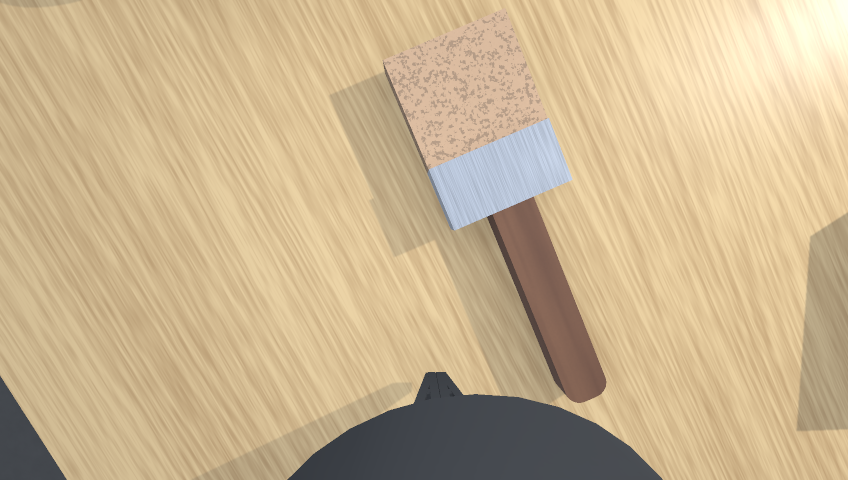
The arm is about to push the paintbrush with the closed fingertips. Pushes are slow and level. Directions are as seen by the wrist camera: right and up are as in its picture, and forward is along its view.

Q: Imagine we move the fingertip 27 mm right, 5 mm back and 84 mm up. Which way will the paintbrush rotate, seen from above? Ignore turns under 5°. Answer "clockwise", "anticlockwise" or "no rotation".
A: no rotation

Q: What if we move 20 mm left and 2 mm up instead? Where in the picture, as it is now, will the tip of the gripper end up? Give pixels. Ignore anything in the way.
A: (387, 372)
